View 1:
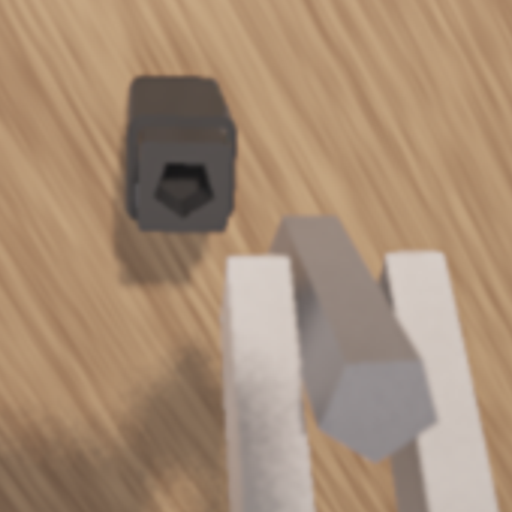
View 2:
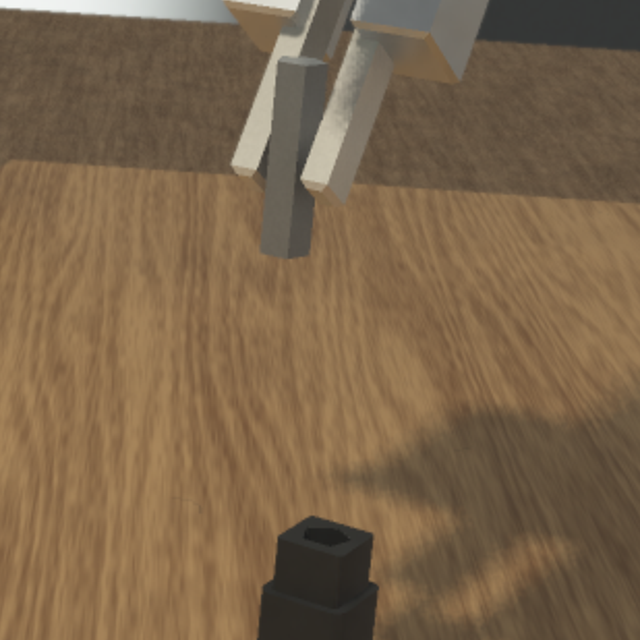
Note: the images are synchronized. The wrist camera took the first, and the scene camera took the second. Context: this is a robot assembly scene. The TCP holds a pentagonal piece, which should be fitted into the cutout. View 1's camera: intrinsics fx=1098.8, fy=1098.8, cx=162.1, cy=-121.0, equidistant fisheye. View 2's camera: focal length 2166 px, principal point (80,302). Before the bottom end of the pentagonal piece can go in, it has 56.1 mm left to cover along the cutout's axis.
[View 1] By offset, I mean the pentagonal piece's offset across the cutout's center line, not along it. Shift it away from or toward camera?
Away
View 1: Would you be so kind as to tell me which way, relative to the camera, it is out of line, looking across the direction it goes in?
Toward the camera
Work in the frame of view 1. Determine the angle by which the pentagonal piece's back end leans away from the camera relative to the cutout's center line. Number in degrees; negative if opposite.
1
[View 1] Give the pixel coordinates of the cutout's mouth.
(184,188)
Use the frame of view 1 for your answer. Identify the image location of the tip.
(307,250)
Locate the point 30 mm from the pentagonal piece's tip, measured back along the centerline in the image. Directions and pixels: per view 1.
(366,378)
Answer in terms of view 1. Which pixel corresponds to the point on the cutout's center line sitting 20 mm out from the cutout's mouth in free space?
(190,228)
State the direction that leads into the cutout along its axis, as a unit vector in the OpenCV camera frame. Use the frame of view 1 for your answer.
[-0.02, 0.00, 1.00]
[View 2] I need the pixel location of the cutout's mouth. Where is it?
(326,535)
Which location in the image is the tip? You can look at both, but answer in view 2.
(283,252)
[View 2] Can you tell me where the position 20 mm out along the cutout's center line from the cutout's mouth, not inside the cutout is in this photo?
(336,437)
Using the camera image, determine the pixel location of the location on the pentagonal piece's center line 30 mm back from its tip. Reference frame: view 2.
(298,89)
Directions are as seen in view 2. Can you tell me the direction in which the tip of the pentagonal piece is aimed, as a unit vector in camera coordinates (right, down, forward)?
[-0.06, 0.96, 0.28]
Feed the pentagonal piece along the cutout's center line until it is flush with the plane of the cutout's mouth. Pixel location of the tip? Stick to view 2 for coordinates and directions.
(256,536)
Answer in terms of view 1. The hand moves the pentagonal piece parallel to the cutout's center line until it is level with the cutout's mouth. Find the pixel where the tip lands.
(251,130)
